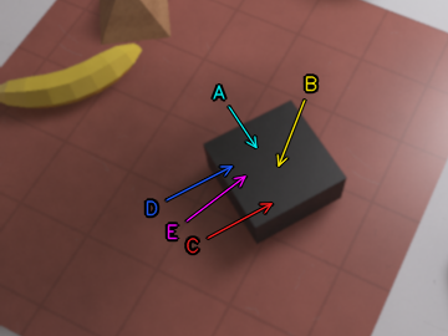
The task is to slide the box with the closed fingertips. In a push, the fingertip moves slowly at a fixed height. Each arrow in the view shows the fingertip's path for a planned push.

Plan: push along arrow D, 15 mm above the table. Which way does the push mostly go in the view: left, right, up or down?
right

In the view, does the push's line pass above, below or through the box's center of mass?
Above it

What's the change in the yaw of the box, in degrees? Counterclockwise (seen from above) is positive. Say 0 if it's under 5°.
-11
